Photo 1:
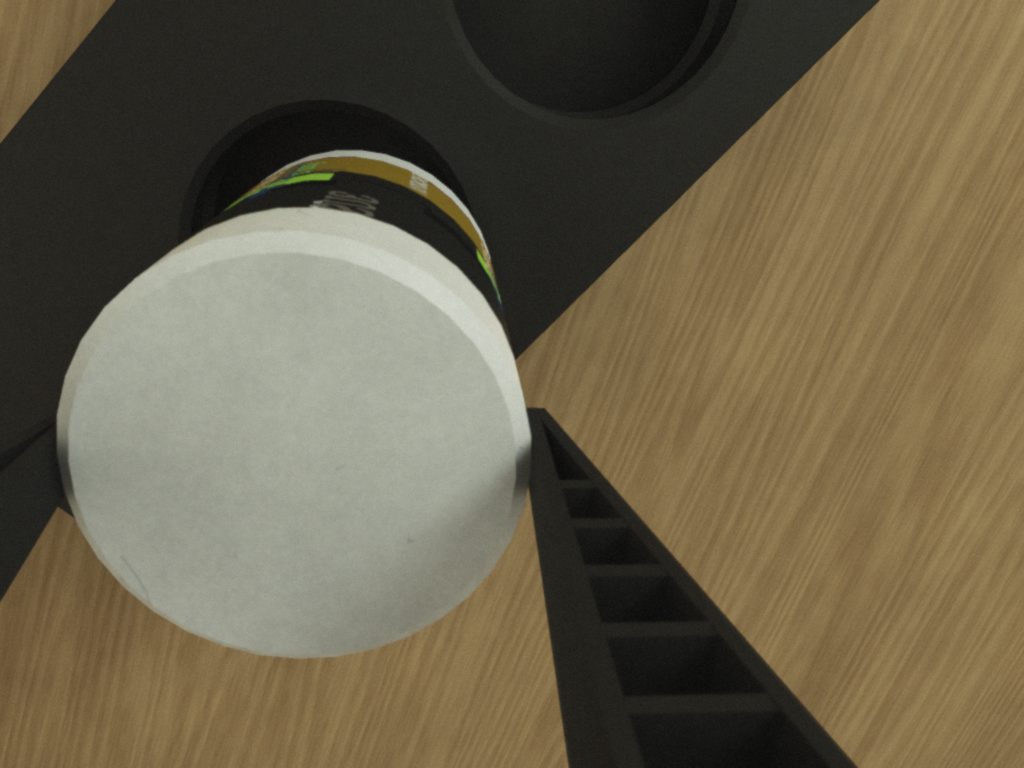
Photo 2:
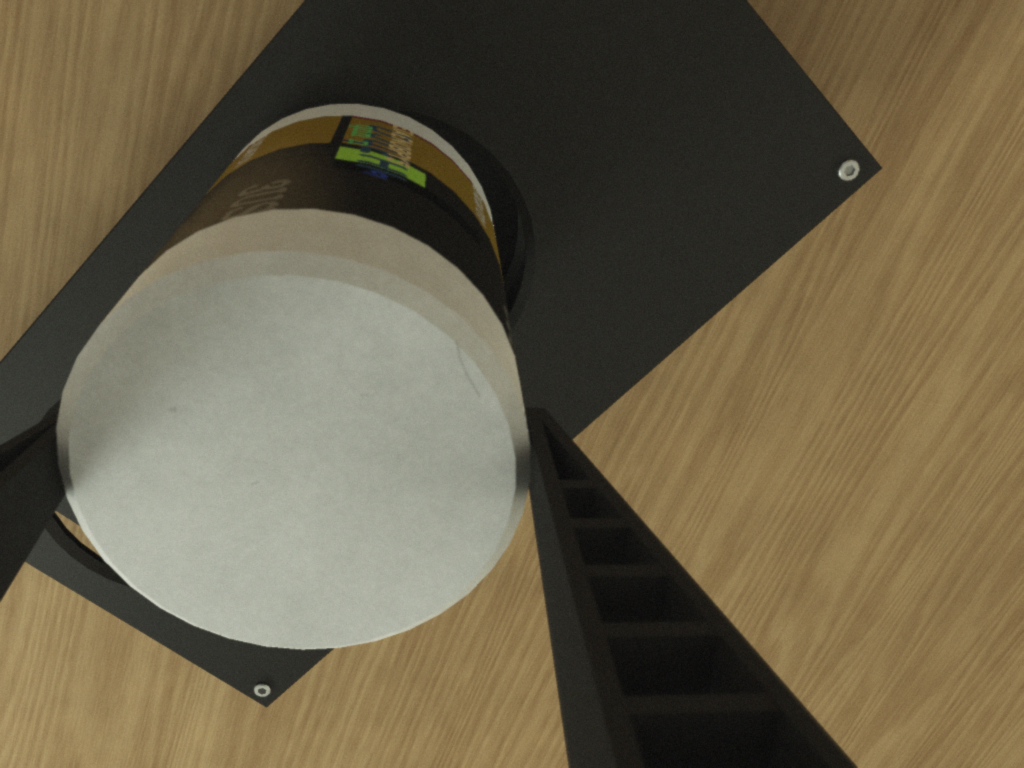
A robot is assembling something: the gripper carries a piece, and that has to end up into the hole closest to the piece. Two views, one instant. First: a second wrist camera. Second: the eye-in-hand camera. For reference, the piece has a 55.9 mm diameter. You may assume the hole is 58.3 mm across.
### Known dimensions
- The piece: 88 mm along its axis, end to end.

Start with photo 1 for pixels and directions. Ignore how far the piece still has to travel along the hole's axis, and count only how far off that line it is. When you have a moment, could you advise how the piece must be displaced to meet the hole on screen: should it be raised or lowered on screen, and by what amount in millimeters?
Raised, 6 mm
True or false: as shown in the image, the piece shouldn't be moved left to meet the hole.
False
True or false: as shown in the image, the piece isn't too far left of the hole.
True
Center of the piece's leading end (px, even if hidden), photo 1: (358, 287)
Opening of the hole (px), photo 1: (330, 254)
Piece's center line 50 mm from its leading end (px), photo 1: (331, 365)
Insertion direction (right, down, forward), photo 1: [-0.07, -0.34, 0.94]
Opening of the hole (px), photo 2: (389, 259)
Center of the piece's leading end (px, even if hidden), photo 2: (356, 243)
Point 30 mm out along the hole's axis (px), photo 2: (381, 314)
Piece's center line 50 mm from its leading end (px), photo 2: (331, 346)
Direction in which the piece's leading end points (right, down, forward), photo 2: [-0.07, -0.45, 0.89]
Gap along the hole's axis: 7 mm
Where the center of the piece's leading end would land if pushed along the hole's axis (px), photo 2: (359, 233)
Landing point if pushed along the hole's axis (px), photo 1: (360, 280)
